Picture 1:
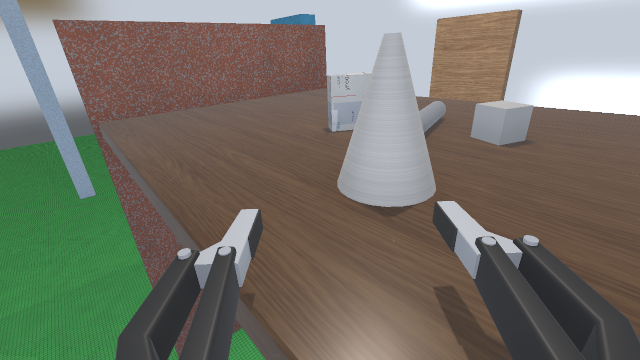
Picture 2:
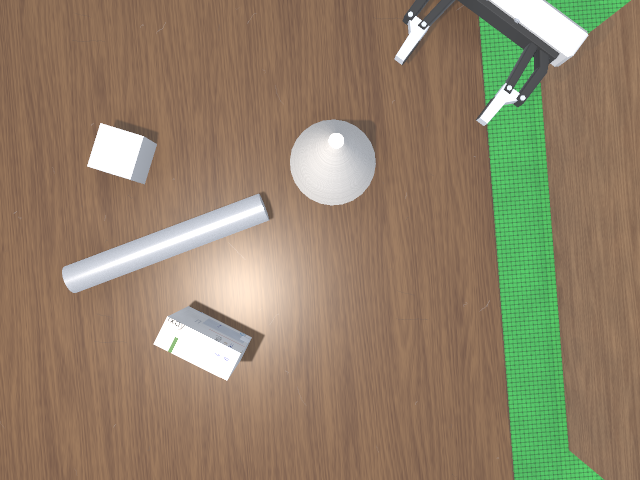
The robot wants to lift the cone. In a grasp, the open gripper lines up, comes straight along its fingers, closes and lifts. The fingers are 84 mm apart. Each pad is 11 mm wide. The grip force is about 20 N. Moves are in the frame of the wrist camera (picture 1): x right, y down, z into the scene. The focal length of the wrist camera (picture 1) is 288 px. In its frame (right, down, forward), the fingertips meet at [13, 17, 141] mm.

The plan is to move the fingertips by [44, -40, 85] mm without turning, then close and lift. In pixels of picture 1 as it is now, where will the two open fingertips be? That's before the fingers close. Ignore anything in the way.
[339, 153] and [446, 148]

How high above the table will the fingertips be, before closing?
33 mm

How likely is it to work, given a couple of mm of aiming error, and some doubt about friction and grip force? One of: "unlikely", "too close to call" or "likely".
too close to call

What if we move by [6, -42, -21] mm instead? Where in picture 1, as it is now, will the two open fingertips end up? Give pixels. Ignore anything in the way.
[264, 126] and [466, 116]

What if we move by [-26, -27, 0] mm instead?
[208, 163] and [379, 155]

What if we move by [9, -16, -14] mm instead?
[276, 187] and [466, 179]

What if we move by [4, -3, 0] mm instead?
[270, 212] and [442, 205]
